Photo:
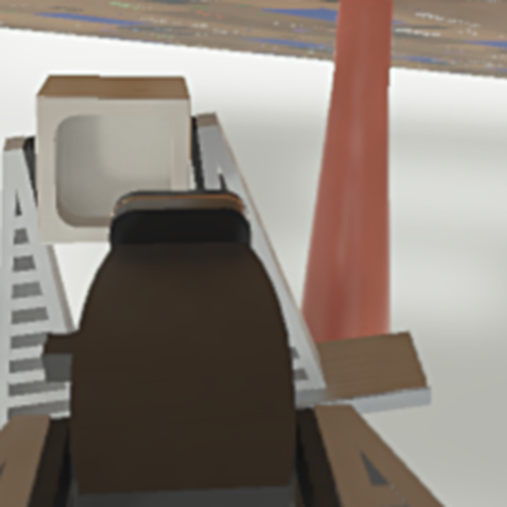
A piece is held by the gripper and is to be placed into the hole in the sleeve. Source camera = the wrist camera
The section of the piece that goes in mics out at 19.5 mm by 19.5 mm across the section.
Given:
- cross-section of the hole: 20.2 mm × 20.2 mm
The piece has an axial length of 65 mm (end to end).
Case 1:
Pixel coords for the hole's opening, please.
x=114, y=172
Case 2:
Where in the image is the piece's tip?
x=180, y=251
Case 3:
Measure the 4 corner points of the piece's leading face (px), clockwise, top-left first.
x=115, y=192, x=243, y=189, x=243, y=307, x=119, y=310
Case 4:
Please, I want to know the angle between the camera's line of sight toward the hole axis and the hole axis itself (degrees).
15 degrees
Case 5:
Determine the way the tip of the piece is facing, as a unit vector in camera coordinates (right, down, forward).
[-0.08, -0.27, 0.96]
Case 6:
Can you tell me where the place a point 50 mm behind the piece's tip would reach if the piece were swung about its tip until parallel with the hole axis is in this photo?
x=201, y=431
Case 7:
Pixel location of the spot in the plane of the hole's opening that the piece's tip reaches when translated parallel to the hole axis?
x=174, y=197
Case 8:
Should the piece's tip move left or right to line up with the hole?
left
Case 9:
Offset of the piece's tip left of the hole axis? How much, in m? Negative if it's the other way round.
-0.0104
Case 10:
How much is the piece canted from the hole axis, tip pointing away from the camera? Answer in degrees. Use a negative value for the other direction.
0
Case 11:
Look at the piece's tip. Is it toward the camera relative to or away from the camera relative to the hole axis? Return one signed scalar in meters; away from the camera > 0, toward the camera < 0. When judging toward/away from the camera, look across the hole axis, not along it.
+0.0047
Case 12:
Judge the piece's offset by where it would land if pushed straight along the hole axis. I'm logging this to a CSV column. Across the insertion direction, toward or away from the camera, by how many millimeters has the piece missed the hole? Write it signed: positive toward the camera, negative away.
-4.7
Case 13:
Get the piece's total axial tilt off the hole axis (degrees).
2 degrees
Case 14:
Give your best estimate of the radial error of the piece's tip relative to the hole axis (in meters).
0.0114 m
